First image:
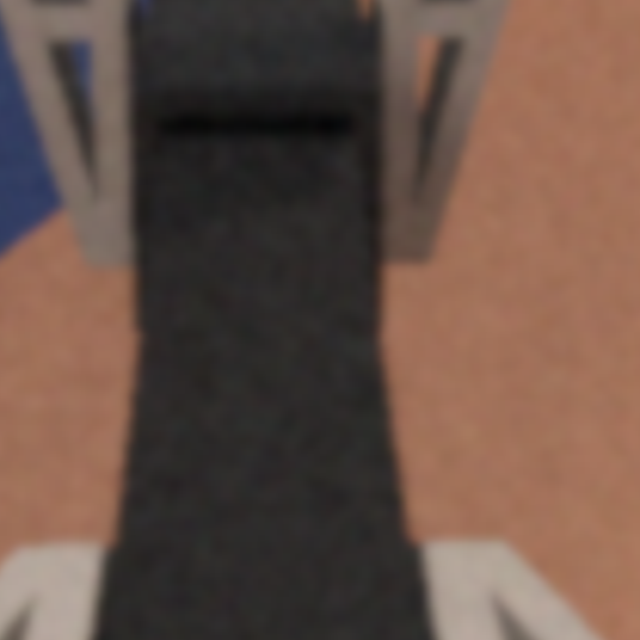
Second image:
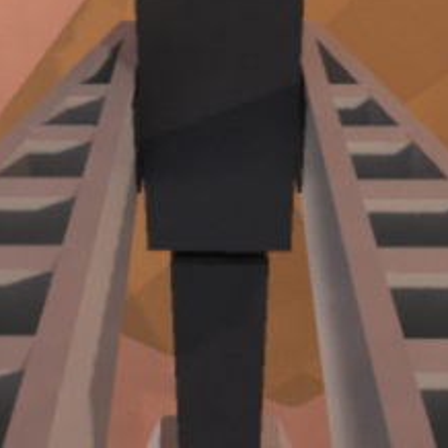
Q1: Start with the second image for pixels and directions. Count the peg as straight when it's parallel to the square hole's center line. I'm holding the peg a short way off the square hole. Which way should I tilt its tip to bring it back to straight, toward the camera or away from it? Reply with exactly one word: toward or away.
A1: away
